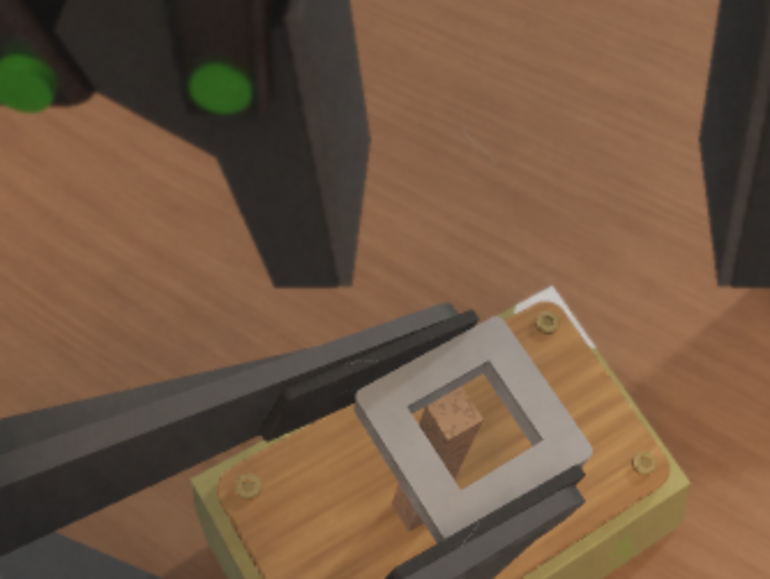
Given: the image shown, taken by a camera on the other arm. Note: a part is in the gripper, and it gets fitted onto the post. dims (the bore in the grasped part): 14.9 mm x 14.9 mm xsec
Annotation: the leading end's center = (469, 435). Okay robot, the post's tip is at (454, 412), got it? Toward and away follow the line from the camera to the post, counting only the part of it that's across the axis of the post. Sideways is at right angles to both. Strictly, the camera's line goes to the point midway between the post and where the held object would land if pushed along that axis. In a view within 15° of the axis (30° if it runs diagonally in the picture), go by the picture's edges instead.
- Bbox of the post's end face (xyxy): [425, 385, 483, 440]
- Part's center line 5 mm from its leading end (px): (474, 424)
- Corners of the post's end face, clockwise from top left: (425, 404), (461, 385), (483, 419), (448, 440)
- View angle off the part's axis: 21°
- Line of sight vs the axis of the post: 22°
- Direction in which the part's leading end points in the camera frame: [-0.20, 0.49, 0.85]
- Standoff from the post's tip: 1.3 mm
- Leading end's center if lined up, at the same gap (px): (455, 409)
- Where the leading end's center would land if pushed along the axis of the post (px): (468, 438)
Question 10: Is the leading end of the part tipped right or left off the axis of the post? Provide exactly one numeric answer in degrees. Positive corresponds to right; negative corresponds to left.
0
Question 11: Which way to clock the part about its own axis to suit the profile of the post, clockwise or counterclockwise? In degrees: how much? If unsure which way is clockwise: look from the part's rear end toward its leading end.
1° clockwise
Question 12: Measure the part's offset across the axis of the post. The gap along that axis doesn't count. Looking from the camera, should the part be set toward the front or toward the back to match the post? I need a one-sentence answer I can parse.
It should be set toward the back.
